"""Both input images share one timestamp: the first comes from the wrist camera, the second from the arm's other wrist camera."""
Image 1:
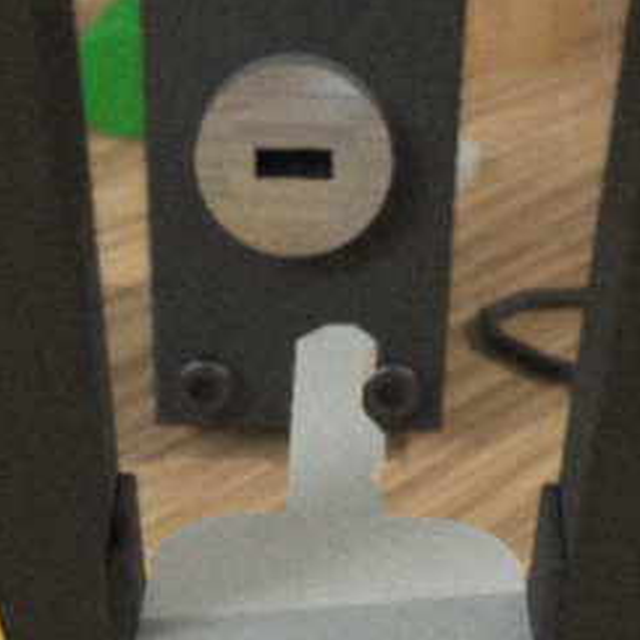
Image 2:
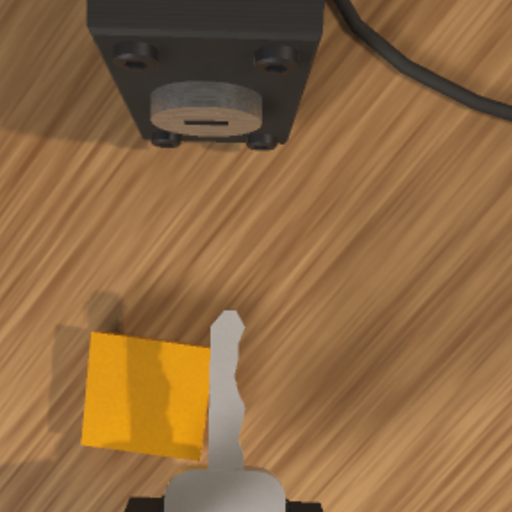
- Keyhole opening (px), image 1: (293, 163)
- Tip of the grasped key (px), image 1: (341, 339)
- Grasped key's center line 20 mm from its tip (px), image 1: (338, 463)
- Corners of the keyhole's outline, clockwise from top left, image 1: (253, 146), (333, 148), (332, 180), (254, 178)
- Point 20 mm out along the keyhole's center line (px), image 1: (285, 240)
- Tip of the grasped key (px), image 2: (230, 310)
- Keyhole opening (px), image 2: (206, 122)
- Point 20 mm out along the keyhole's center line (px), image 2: (203, 249)
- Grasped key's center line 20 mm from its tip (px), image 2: (227, 417)
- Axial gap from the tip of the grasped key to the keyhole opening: 30.1 mm
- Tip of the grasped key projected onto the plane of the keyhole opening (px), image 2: (235, 130)
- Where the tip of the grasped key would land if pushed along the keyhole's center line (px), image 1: (344, 210)

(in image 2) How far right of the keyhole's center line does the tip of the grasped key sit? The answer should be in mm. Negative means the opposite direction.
+5.0

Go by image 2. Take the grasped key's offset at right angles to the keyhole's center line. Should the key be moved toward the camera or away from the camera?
toward the camera

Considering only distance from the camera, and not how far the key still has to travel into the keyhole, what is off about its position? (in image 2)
It is too far from the camera

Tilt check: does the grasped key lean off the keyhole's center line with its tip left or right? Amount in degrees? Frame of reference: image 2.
0 deg

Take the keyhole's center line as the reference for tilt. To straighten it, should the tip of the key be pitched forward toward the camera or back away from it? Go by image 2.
The tip should be pitched back away from the camera.

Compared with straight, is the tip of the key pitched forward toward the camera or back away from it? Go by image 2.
The tip is pitched forward toward the camera.
